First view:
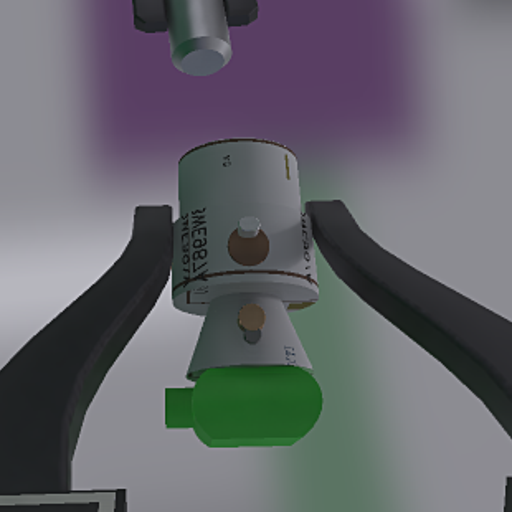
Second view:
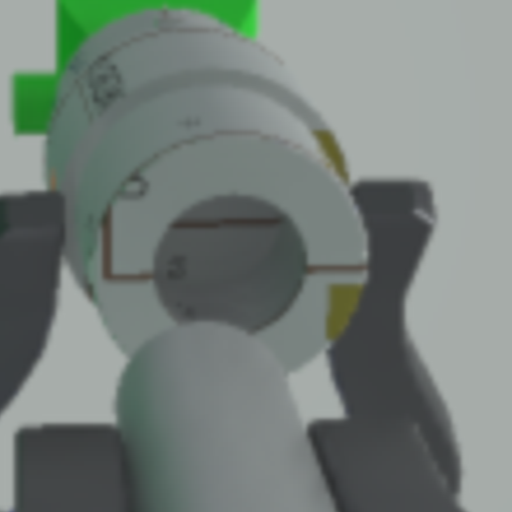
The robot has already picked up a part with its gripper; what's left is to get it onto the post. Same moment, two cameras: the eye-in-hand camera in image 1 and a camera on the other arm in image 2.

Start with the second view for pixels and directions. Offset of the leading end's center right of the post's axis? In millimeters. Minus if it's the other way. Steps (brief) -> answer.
Leading end at (230, 267), post at (200, 397)
Gap along the axis ≈ 24.9 mm
Pushed straight on, it lands at (259, 350)
Its miss has a component of 70.1 px right
Scale that way ≈ 12.44 px/mm
Offset = 70.1 / 12.44 = 5.6 mm
Answer: 5.6
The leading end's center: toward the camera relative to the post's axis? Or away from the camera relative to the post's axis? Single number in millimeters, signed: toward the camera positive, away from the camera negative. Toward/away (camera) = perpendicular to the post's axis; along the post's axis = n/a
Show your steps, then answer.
The second view: leading end at (230, 267), post at (200, 397)
The first view: leading end at (237, 162), post at (202, 62)
Let g be the gap along the axis, d the offset away from the second view's camera, and s the offset to the right in the second view
s ≈ 5.6 mm
In the second view it looks 10.8 mm out along the axis: 0.33 g - 0.94 d + 0.04 s = 10.8
In the first view it looks 22.4 mm out along the axis: 0.79 g - 0.57 d + 0.23 s = 22.4
Solving: g = 24.9 mm, d = -2.5 mm
Answer: 2.5
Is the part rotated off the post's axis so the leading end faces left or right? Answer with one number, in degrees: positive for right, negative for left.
2
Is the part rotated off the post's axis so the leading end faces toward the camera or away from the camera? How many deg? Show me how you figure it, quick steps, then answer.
Leading end at (230, 267)
50 mm back along its center line: (156, 98)
If it were straight, that would be at (188, 149)
The difference has a component of 59.2 px toward the camera
At about 8.64 px/mm, that's 59.2 / 8.64 = 6.9 mm
Its rear end leans asin(6.9 / 50) = 8° that way, so its leading end points away from the camera
Answer: Away, 8°
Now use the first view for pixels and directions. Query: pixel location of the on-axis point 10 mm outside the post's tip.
(207, 98)
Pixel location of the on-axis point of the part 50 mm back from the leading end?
(251, 407)
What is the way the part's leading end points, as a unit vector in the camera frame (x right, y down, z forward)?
[-0.02, -0.89, 0.46]
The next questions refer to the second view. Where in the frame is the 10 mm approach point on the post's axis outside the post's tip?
(190, 359)
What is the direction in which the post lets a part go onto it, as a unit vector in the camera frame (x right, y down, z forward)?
[0.01, 0.21, -0.98]
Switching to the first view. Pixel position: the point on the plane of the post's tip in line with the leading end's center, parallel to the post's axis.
(222, 71)
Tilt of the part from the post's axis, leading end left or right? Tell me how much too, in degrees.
Right, 5°
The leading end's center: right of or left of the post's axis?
Right
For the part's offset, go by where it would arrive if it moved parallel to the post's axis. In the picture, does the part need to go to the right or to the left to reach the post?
It needs to go to the left.
